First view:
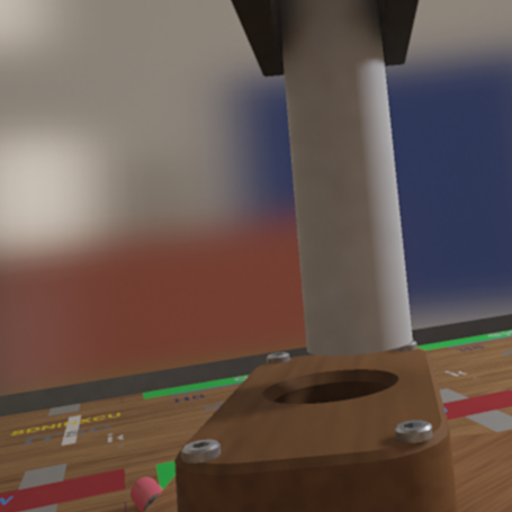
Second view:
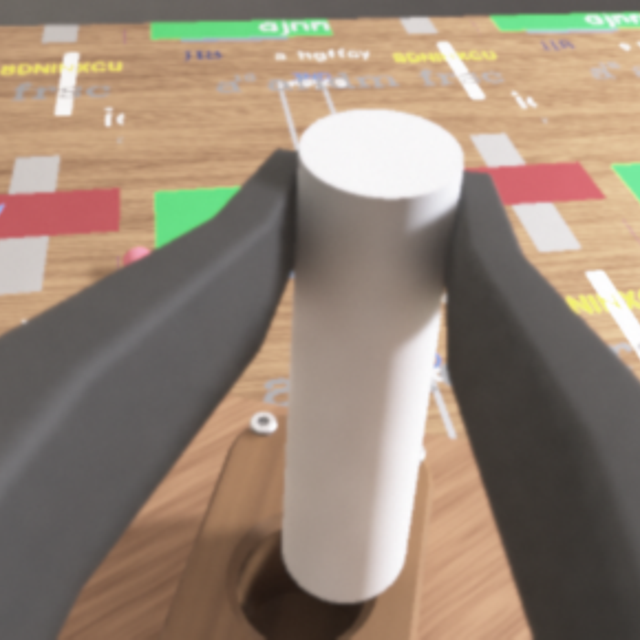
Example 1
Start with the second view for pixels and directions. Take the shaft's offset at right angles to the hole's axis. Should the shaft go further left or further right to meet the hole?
left
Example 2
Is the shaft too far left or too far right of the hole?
right
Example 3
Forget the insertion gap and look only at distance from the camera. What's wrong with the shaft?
Too far from the camera.
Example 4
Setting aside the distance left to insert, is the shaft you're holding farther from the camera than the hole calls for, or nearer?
Farther
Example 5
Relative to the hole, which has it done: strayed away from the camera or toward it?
away
